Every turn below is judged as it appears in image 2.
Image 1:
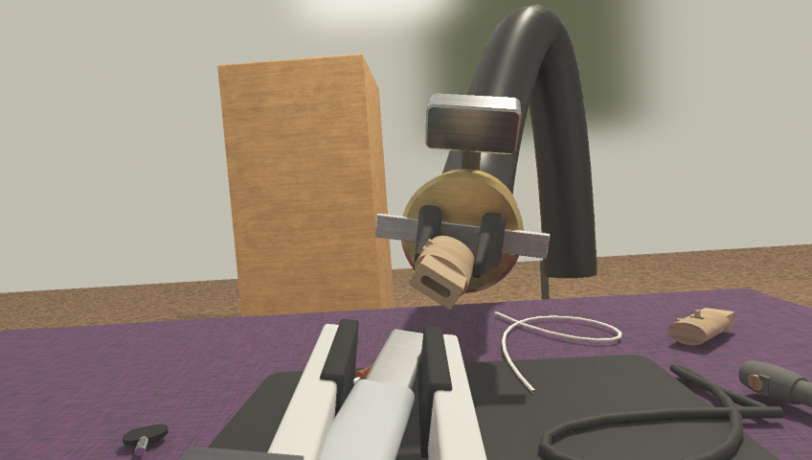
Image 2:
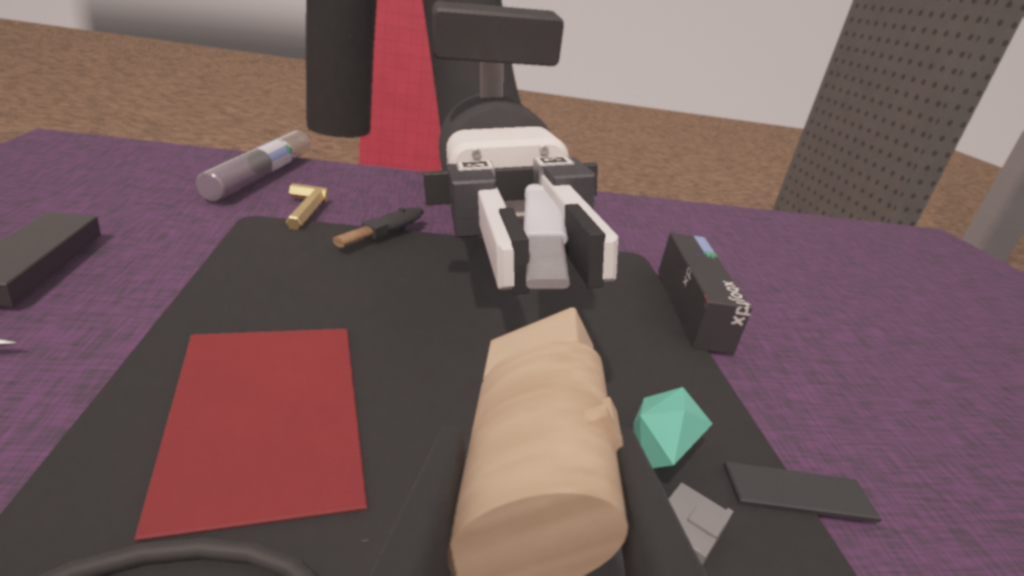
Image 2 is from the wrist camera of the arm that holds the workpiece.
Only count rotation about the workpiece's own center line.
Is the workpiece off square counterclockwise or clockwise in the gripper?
Counterclockwise
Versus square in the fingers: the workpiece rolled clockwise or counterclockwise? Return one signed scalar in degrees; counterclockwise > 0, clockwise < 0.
25
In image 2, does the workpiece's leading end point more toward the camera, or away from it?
Away
